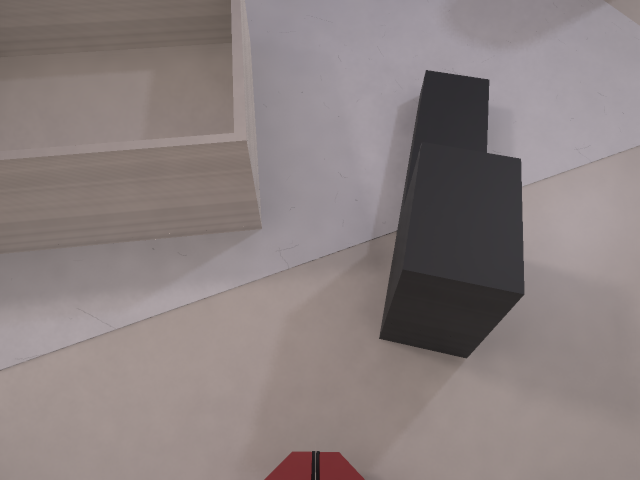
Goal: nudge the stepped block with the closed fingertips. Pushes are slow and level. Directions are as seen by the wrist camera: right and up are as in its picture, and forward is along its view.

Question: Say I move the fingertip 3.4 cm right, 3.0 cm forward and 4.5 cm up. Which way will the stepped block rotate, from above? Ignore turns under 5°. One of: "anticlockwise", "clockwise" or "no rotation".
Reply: no rotation

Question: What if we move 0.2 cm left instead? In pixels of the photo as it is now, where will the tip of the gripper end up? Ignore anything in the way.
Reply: (307, 461)
